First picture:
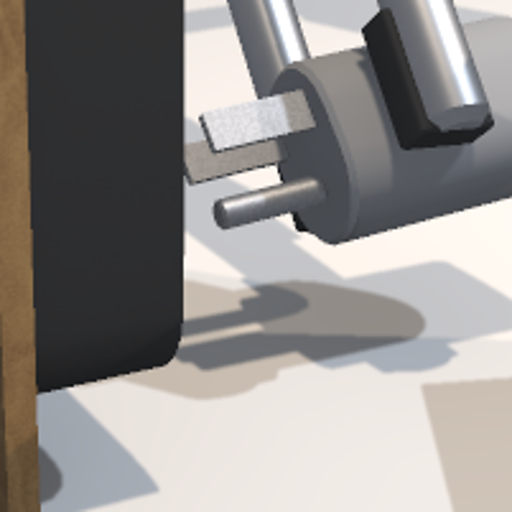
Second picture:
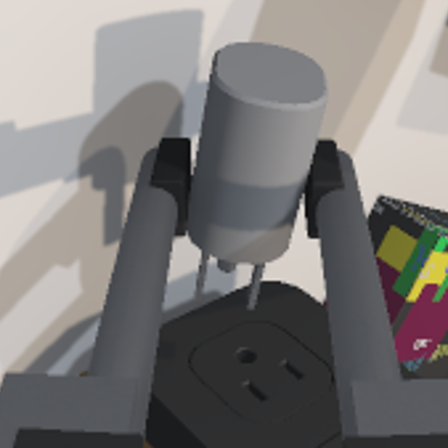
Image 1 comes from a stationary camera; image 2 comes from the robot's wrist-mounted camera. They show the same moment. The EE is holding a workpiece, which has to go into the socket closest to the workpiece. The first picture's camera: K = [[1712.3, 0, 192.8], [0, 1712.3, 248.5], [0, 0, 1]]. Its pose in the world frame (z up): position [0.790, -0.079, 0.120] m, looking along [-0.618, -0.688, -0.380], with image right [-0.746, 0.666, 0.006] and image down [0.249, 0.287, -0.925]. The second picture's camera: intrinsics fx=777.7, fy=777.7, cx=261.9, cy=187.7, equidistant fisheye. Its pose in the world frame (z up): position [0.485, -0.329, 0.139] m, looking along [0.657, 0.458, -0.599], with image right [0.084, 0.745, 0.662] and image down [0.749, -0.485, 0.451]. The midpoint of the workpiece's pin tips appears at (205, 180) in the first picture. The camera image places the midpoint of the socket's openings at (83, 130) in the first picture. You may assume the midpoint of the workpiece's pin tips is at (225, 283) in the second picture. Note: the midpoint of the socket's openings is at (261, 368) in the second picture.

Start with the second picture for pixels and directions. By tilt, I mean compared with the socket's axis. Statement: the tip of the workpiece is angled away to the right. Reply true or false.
false

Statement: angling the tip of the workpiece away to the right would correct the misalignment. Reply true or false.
true

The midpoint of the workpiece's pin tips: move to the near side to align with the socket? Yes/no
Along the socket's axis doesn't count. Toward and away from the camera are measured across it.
yes

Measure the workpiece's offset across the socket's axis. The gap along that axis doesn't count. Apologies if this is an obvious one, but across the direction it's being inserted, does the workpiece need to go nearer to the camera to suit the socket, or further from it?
nearer

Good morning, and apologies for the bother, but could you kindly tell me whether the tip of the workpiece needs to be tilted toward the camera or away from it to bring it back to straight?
Toward

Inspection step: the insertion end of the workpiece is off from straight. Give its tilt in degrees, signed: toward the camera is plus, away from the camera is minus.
-2°

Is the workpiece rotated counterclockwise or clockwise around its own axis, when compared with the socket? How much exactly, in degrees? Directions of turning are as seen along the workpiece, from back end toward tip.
41° clockwise
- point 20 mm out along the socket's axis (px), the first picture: (207, 111)
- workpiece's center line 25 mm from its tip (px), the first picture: (347, 145)
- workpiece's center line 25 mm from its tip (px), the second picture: (243, 200)
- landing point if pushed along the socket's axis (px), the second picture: (219, 347)
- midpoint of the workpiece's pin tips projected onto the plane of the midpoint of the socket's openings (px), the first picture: (74, 203)

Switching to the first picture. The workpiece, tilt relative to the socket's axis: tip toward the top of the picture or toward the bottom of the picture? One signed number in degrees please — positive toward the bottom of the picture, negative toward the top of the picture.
4
